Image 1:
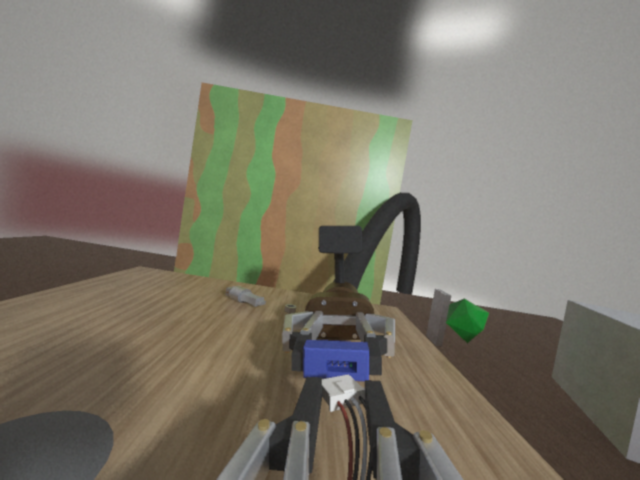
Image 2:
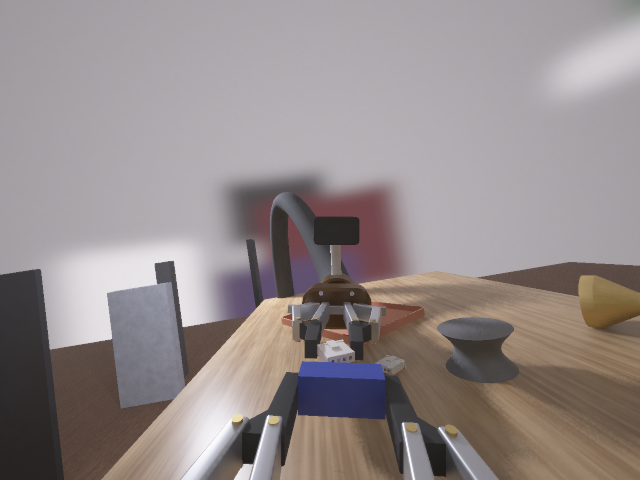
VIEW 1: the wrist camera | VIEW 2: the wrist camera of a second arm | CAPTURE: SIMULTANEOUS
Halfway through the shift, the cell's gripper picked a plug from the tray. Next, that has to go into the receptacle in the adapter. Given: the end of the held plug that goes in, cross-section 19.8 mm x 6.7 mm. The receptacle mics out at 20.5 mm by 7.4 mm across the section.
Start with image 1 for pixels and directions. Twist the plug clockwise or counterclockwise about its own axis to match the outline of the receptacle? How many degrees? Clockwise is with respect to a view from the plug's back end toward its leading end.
0°
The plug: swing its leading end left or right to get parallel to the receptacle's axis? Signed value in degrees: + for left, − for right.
-27
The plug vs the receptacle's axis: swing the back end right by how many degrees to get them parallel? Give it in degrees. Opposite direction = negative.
-27
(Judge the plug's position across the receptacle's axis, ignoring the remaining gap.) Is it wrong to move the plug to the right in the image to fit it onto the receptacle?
No
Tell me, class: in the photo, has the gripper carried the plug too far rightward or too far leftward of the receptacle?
It has carried it too far leftward.
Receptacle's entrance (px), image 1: [341, 366]
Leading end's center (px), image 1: [333, 383]
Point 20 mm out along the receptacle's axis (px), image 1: [341, 381]
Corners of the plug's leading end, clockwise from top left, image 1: [317, 380], [348, 374], [348, 385], [317, 392]
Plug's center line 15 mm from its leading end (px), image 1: [345, 396]
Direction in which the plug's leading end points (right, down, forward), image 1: [-0.38, 0.05, 0.92]
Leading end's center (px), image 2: [341, 359]
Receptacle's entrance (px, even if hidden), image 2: [334, 380]
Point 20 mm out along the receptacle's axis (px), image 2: [335, 362]
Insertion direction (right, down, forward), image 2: [-0.07, 0.03, -1.00]
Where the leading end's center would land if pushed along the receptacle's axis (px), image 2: [342, 380]
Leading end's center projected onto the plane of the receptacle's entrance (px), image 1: [335, 365]
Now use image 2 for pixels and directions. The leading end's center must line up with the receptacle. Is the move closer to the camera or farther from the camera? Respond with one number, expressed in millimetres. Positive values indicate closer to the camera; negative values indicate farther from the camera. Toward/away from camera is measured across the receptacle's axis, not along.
0
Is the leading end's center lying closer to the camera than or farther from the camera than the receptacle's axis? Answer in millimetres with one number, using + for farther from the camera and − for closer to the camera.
0
